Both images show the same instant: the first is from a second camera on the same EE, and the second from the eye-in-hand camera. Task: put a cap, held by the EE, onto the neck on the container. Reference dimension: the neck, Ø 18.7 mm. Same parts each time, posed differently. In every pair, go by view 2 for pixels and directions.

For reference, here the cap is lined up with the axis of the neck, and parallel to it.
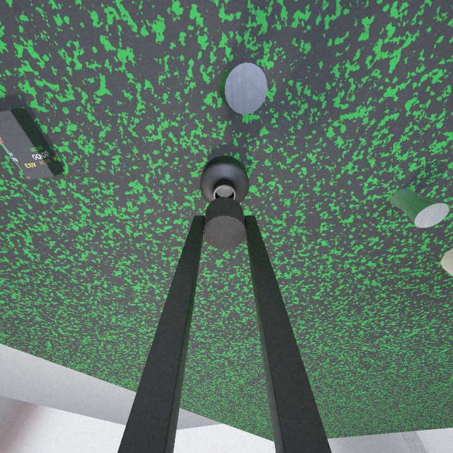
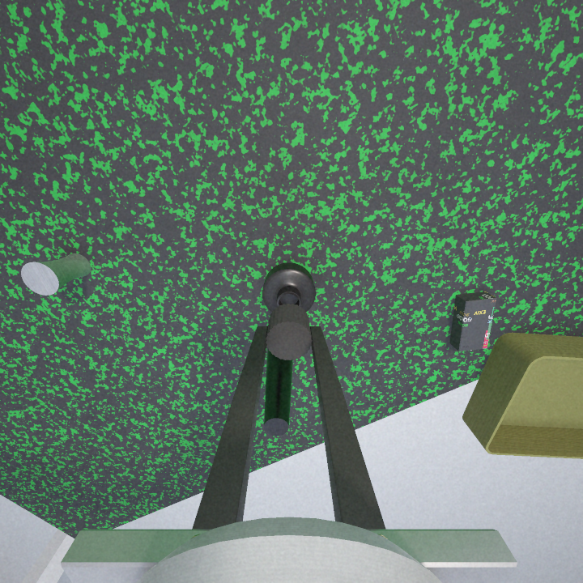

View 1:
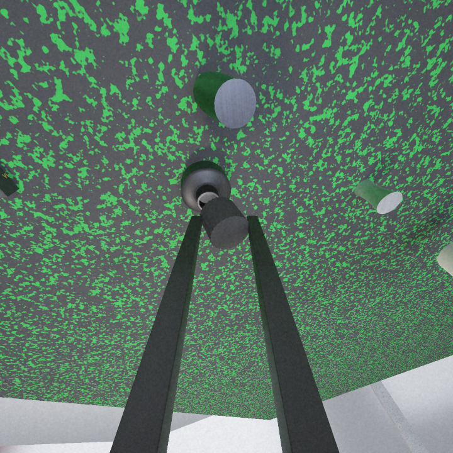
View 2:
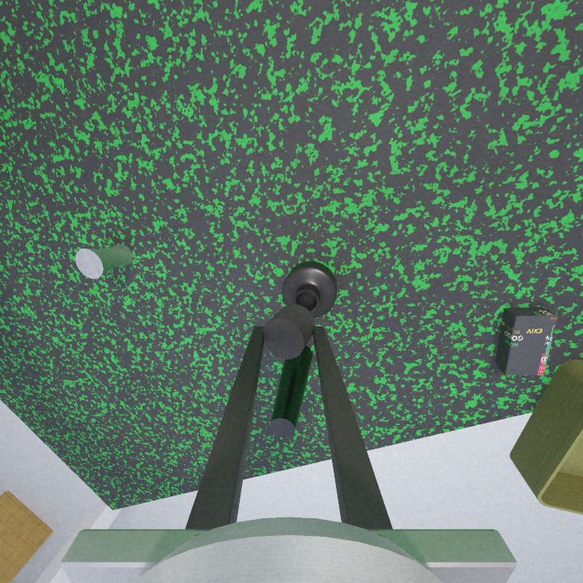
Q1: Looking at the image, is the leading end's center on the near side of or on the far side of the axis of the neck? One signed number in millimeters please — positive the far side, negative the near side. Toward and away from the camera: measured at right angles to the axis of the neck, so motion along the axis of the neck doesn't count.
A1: +5.4
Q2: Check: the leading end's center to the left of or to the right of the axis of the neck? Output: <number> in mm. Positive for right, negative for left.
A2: -2.6
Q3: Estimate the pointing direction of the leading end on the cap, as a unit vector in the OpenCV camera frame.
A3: [0.36, -0.29, 0.88]

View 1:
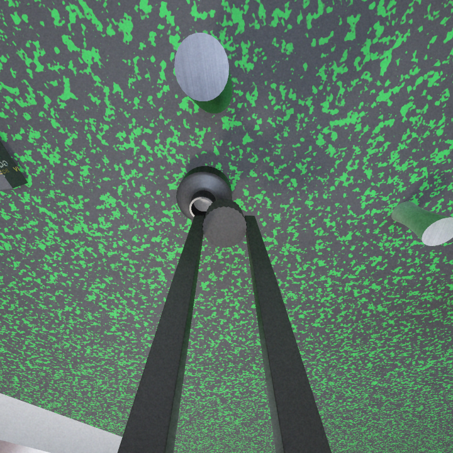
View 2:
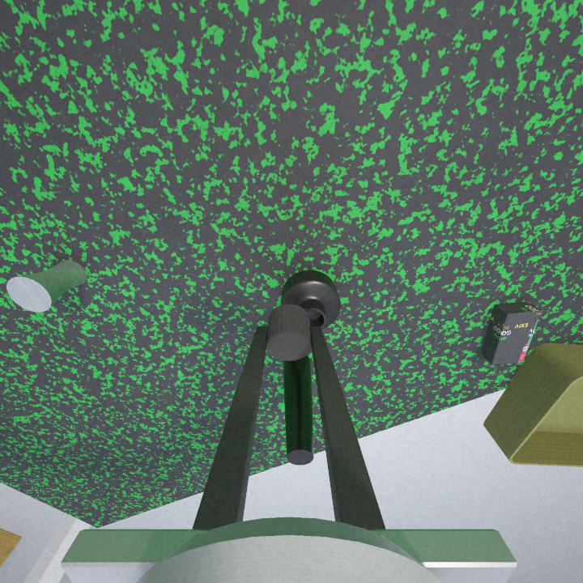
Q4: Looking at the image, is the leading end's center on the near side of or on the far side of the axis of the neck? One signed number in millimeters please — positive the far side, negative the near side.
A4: -5.4
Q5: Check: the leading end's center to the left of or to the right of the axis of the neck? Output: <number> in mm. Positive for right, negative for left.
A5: -15.1
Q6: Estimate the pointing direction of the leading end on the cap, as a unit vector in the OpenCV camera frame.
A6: [0.01, -0.62, 0.79]

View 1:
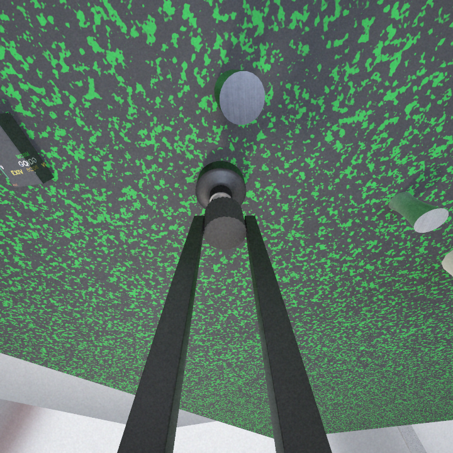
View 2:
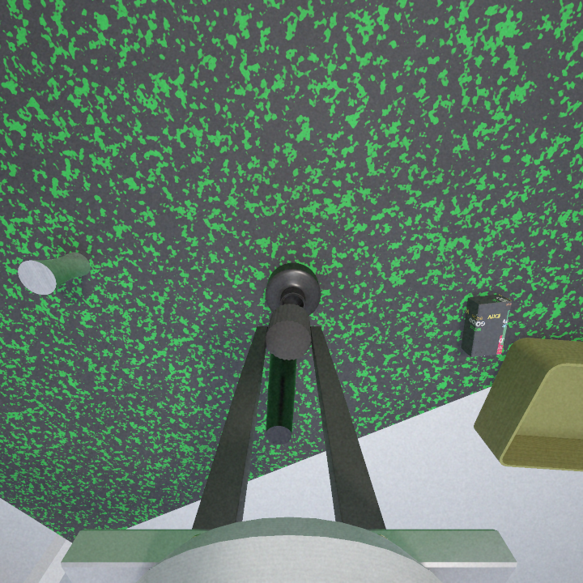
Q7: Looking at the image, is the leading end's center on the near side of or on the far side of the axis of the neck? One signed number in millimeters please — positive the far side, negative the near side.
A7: +2.8
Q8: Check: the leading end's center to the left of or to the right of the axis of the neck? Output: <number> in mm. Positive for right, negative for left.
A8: -1.7
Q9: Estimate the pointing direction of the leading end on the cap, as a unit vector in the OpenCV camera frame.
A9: [0.05, -0.34, 0.94]
